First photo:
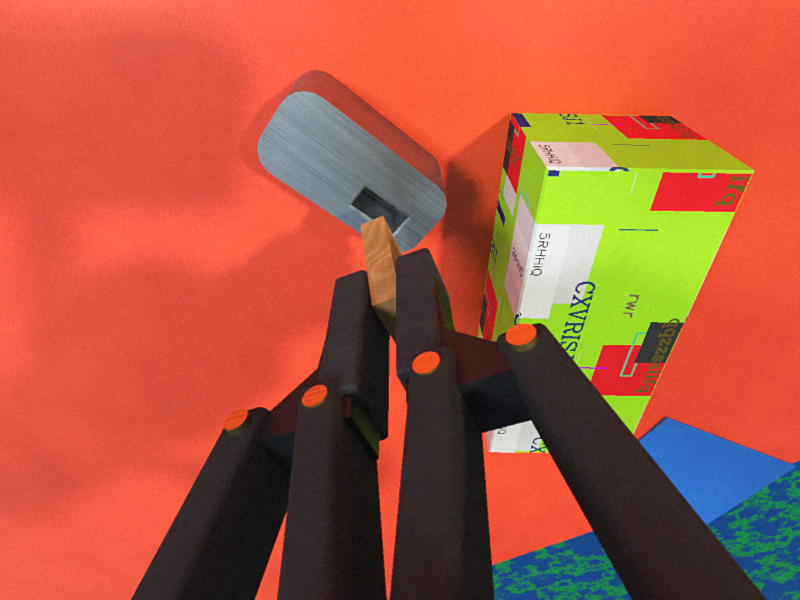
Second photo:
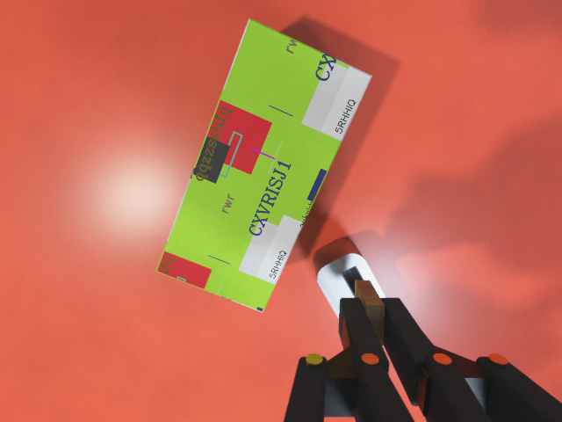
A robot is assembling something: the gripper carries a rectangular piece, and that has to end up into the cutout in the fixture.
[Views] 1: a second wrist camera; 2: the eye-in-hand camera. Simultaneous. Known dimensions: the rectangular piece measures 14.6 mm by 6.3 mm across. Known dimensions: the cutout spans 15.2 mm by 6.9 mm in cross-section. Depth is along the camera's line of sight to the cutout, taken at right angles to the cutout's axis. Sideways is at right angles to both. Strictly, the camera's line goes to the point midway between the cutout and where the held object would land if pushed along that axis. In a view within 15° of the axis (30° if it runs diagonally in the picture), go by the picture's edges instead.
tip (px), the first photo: [382, 241]
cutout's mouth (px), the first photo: [379, 211]
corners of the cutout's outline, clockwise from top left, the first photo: [365, 187], [408, 218], [393, 234], [351, 205]
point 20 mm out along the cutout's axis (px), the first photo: [377, 247]
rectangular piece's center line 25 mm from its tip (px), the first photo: [395, 305]
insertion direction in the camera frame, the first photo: [-0.01, -0.59, 0.81]
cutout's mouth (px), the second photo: [356, 283]
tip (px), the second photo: [361, 296]
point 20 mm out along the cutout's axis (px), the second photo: [365, 303]
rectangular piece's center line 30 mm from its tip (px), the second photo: [374, 324]
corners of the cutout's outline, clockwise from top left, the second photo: [342, 273], [355, 267], [369, 292], [356, 298]
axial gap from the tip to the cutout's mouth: 15.6 mm
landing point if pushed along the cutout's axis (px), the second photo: [354, 280]
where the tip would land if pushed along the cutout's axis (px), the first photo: [383, 214]
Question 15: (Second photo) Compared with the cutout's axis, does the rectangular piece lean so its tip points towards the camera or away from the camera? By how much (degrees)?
away, 10°
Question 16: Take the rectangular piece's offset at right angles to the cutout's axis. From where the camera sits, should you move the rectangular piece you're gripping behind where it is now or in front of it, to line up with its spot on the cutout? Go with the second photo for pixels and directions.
Behind
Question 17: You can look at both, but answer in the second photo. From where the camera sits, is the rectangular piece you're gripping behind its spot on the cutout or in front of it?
In front
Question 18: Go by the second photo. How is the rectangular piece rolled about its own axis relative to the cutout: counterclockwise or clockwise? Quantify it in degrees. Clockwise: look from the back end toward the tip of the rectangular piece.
clockwise, 30°
